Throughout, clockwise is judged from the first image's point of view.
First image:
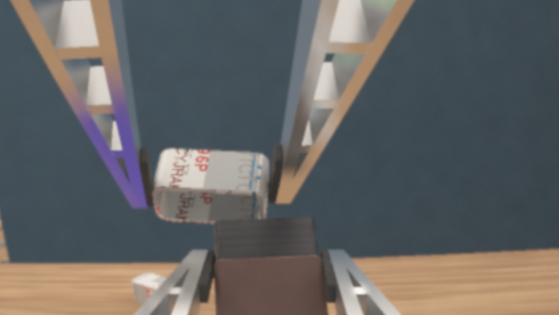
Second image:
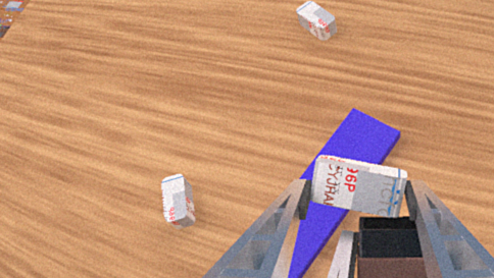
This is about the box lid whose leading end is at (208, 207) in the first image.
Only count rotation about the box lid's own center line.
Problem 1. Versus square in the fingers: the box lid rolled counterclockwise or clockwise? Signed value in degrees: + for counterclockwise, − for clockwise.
+5
